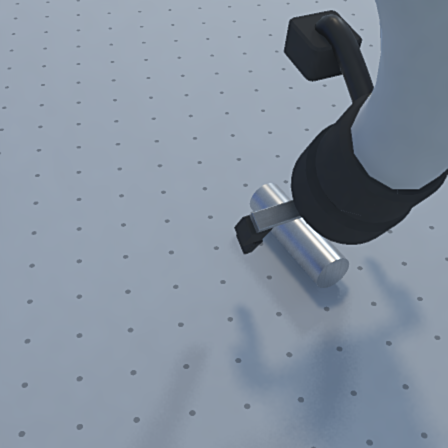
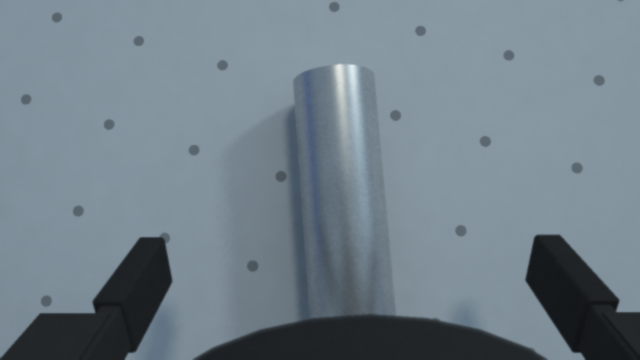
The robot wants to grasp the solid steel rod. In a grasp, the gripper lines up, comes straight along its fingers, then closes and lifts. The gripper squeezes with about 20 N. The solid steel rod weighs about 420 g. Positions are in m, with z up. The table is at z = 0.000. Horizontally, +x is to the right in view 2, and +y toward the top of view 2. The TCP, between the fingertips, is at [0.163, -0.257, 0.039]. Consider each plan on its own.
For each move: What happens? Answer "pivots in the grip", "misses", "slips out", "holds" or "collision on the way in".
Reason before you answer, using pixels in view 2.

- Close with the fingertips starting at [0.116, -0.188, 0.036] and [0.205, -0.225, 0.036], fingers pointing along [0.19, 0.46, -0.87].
Open fingertips: [186, 21] and [497, 142]
Their height above the table: 0.036 m
Way in: clear.
Between the pads: nothing. They close 0.006 m short of it.
Answer: misses

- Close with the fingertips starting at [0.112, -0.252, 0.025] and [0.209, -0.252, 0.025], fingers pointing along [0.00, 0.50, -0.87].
Open fingertips: [178, 237] and [499, 237]
Their height above the table: 0.025 m
Way in: clear.
The fingers overlap it by 0.006 m from their tips.
They meet a corner or a slope.
That's too steep for friction to hold.
Answer: slips out

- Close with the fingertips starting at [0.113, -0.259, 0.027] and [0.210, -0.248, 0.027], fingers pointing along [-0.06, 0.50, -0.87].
Open fingertips: [181, 261] and [505, 223]
Their height above the table: 0.027 m
Way in: clear.
The fingers overlap it by 0.004 m from their tips.
They meet a corner or a slope.
That's too steep for friction to hold.
Answer: slips out

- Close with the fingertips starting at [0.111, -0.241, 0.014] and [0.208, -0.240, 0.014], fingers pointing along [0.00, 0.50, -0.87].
Open fingertips: [188, 202] and [482, 200]
Their height above the table: 0.014 m
Way in: clear.
The fingers overlap it by 0.019 m from their tips.
Width at the pads: 0.027 m
Once gripped, the pads press on it head-on.
Weight: about 420 g
Center of mass: [344, 211]
The pads can hold that.
Answer: holds

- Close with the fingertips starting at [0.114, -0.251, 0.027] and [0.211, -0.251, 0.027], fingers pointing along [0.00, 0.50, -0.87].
Open fingertips: [184, 233] and [510, 234]
Their height above the table: 0.027 m
Way in: clear.
The fingers overlap it by 0.004 m from their tips.
They meet a corner or a slope.
That's too steep for friction to hold.
Answer: slips out

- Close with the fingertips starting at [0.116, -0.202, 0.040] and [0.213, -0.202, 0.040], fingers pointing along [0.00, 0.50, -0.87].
Open fingertips: [181, 61] and [527, 57]
Their height above the table: 0.040 m
Way in: clear.
Between the pads: nothing. They close 0.011 m short of it.
Answer: misses
